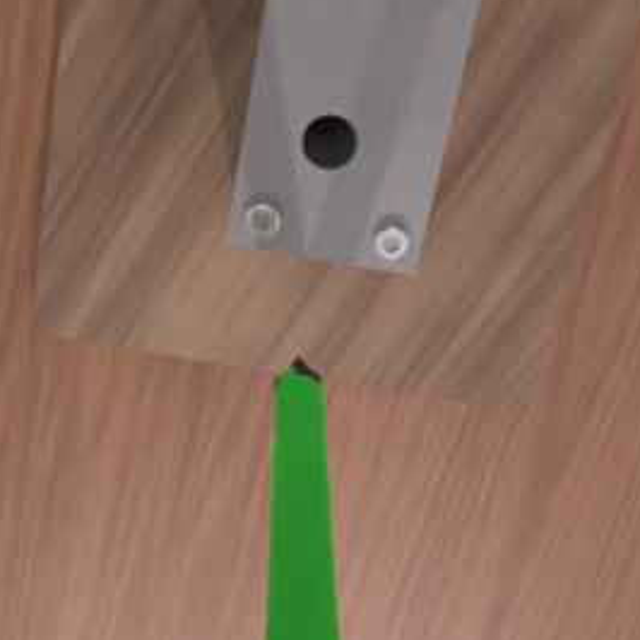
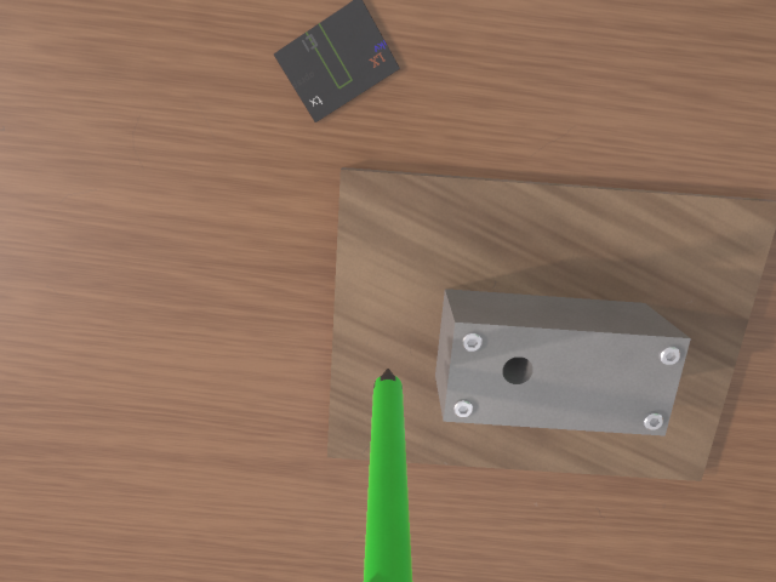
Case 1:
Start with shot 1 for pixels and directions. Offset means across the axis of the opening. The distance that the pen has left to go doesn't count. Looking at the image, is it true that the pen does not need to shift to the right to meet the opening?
No

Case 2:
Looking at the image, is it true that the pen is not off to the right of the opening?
Yes

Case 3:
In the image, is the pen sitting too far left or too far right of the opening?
Left

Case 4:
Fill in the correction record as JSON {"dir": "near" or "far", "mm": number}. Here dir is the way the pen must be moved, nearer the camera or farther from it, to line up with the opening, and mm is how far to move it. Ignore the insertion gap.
{"dir": "near", "mm": 38.3}
